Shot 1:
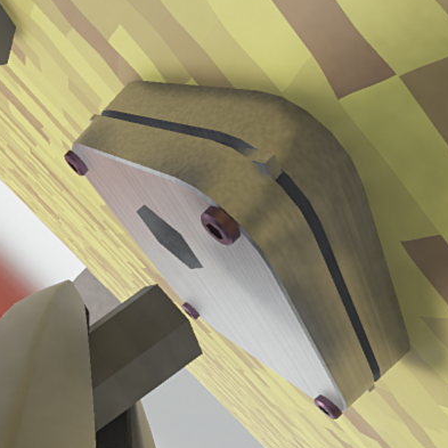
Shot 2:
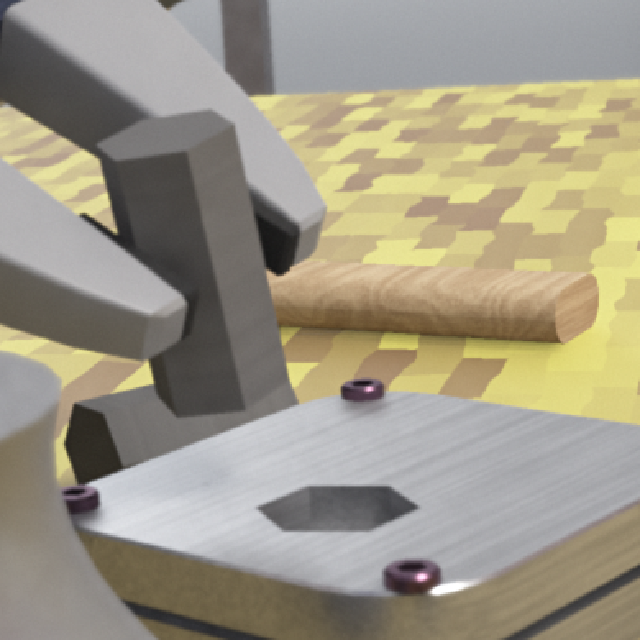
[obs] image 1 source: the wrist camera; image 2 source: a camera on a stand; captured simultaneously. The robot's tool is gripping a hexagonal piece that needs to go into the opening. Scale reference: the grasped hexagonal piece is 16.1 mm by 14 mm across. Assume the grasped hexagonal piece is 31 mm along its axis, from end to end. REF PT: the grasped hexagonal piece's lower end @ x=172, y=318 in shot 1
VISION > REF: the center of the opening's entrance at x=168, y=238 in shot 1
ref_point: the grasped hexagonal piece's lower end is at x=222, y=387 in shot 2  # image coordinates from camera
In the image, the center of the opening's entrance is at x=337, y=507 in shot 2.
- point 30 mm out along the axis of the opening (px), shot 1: x=62, y=348
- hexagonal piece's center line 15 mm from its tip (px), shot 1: x=102, y=370
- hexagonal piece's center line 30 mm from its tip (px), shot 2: x=166, y=146
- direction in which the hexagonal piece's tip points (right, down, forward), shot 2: [0.22, 0.90, 0.37]
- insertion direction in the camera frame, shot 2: [0.08, 0.97, 0.23]
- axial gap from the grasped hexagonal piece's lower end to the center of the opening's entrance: 12 mm
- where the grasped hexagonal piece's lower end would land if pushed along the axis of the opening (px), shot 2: x=229, y=484
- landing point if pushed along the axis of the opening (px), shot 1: x=222, y=268

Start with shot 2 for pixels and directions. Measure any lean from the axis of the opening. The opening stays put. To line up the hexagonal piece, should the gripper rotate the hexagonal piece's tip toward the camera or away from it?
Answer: Rotate the tip 9° toward the camera.

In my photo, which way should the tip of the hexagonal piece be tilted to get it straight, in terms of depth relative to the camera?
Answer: Toward the camera

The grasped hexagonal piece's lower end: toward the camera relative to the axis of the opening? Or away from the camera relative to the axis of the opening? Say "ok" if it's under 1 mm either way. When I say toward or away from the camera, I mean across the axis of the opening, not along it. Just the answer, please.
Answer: away

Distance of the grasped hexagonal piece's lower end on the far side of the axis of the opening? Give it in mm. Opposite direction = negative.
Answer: 11

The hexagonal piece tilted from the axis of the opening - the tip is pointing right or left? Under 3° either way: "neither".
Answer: right

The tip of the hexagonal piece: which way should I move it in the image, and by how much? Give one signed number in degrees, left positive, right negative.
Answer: 8°
